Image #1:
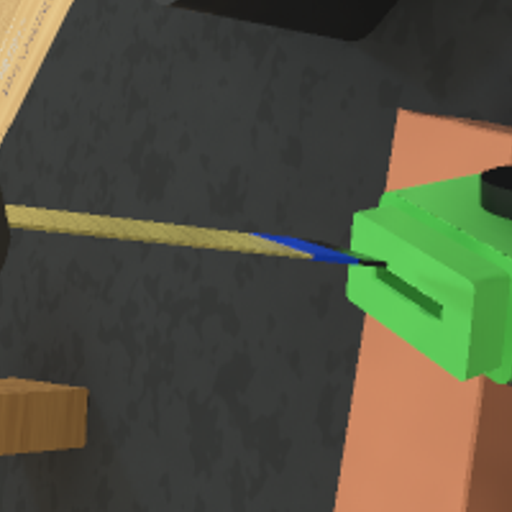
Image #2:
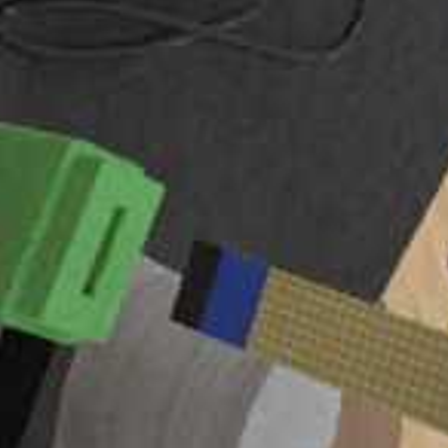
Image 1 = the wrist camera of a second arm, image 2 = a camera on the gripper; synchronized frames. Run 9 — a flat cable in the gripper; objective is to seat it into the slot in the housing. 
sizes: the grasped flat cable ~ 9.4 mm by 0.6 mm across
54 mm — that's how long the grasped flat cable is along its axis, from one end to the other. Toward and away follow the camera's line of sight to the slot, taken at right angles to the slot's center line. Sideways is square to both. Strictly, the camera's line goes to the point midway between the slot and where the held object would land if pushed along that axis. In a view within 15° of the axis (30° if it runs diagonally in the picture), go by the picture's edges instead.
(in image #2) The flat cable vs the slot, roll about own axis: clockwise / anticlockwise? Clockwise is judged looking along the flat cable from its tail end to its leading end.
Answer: Anticlockwise
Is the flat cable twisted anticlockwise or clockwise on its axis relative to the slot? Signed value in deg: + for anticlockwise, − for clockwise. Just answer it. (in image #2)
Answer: 10
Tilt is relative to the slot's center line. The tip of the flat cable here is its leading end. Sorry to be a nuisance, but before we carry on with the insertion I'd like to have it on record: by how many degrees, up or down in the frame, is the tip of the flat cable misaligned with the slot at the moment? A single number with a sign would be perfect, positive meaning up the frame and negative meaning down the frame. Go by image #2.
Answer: +4°
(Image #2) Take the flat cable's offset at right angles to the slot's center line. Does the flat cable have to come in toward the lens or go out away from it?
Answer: in
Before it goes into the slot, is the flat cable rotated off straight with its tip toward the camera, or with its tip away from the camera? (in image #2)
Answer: It's rotated with its tip toward the camera.
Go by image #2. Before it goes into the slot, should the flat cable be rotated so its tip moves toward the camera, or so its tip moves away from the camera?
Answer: It should be rotated so its tip moves away from the camera.
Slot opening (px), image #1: (405, 291)
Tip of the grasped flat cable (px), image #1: (353, 254)
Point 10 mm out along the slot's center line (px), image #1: (330, 312)
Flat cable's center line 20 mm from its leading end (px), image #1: (196, 236)
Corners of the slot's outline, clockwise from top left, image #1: (375, 263), (440, 306), (438, 321), (373, 277)
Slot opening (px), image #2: (105, 251)
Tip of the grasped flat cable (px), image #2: (183, 279)
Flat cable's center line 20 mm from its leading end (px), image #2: (338, 340)
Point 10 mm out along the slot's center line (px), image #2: (164, 269)
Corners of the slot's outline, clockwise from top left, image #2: (117, 205), (126, 210), (92, 297), (82, 294)
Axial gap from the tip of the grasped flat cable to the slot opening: 7.7 mm
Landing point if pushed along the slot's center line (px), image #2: (138, 265)
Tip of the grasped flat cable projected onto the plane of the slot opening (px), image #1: (411, 240)
